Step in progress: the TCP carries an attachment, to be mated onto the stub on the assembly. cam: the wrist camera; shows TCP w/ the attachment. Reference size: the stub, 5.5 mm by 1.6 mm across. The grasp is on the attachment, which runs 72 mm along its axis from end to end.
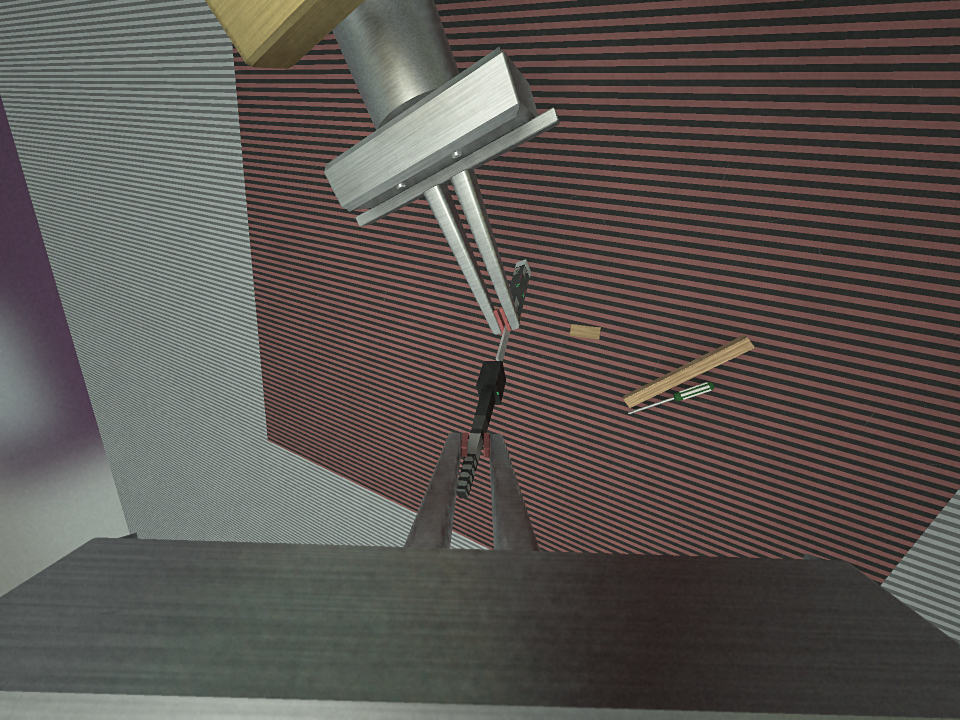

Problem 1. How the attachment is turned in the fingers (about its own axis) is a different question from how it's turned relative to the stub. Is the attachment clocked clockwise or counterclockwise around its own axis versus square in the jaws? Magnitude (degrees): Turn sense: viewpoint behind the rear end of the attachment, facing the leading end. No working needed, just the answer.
Counterclockwise, 13 degrees
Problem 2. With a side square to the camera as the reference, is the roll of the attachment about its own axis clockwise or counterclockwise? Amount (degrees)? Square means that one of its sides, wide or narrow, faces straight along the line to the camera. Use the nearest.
Counterclockwise, 21 degrees
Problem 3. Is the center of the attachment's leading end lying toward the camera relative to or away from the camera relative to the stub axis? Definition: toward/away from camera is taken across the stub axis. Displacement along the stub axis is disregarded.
Toward
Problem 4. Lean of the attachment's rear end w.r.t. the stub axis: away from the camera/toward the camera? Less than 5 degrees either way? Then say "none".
none
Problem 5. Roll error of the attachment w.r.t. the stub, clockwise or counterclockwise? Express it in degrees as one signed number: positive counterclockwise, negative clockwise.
-13
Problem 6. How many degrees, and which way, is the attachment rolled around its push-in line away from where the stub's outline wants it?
13° clockwise.
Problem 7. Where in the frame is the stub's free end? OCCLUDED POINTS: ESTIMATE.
[498, 362]
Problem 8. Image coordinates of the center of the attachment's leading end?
[495, 370]
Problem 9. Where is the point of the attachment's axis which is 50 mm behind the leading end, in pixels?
[474, 447]
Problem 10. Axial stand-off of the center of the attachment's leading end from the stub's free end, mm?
12 mm
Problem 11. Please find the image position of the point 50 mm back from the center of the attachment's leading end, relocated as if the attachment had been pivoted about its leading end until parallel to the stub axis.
[474, 447]
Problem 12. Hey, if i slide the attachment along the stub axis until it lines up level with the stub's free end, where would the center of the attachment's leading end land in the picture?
[498, 357]
